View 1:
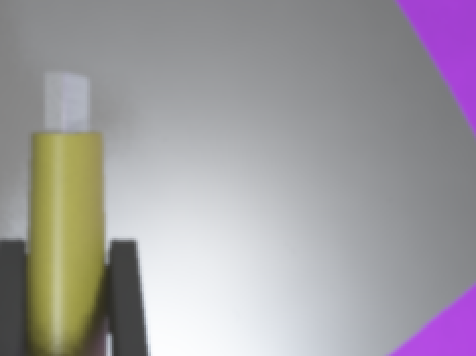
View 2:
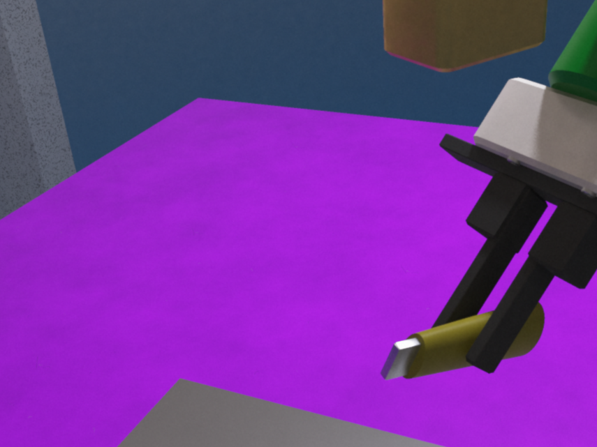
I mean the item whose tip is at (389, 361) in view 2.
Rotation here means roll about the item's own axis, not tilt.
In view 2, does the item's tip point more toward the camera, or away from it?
Toward

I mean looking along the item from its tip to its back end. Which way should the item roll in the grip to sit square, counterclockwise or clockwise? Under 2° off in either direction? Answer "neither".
Counterclockwise
